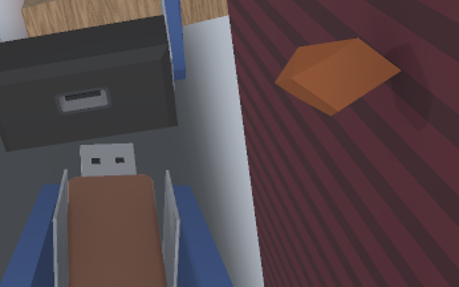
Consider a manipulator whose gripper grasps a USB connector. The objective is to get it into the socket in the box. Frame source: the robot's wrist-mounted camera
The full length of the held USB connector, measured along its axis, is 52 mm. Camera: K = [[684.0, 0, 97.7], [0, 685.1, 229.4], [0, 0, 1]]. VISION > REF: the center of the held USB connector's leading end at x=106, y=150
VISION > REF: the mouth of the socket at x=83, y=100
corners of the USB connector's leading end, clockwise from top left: x=80, y=144, x=133, y=142, x=132, y=156, x=80, y=158
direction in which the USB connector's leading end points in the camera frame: [-0.04, -0.75, 0.65]
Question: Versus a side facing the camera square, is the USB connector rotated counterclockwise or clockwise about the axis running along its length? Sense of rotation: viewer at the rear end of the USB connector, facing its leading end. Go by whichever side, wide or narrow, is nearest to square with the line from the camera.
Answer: clockwise
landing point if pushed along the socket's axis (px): x=102, y=68
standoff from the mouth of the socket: 31.2 mm
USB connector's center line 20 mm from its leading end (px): x=111, y=215
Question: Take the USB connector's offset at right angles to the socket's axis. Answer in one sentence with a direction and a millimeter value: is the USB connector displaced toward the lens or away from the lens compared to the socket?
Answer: It is displaced 10.4 mm toward the lens.
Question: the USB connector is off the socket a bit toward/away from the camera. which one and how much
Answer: toward, 10.4 mm
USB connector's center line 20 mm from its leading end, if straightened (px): x=110, y=215
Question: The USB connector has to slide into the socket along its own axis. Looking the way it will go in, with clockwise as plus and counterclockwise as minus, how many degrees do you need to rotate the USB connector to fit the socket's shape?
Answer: -9°
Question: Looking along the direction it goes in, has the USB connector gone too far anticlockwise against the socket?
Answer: No
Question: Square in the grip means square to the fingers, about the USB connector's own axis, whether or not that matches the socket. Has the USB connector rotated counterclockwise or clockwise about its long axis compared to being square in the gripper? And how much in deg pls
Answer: 0 degrees
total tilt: 1 degree
